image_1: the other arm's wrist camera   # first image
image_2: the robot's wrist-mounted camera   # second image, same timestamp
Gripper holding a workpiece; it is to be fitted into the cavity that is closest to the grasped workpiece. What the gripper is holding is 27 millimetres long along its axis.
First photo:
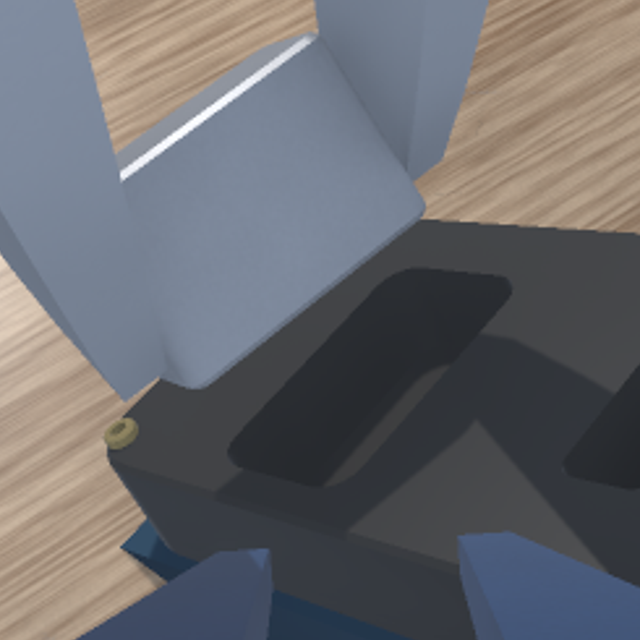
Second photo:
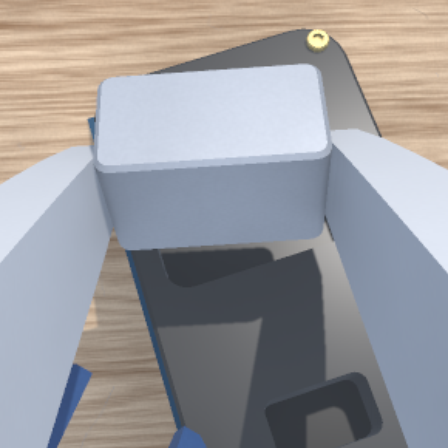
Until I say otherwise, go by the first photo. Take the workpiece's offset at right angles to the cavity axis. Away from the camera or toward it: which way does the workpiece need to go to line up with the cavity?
away
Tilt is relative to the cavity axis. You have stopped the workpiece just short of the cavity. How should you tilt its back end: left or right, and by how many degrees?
Right, 4.9°
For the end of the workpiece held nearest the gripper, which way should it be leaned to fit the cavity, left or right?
right
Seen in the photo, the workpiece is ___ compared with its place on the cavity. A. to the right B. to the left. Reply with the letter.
B
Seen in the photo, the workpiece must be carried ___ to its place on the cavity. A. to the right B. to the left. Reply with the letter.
A
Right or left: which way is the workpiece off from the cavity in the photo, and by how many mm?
Left, 5 mm
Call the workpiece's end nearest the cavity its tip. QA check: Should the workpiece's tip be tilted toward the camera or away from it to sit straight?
The tip should be tilted 13.5° away from the camera.
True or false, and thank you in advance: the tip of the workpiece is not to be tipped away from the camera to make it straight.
False
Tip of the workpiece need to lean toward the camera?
No
